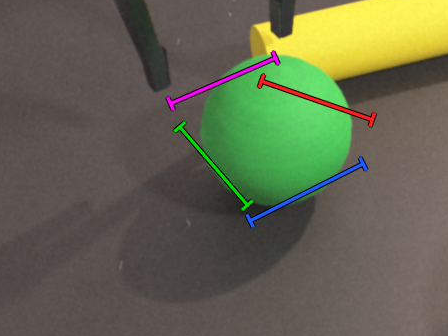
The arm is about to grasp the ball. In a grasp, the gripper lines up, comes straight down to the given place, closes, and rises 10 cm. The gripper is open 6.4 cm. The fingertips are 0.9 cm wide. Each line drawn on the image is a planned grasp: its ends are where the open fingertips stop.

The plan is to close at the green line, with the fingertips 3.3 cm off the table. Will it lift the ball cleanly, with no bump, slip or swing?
No.
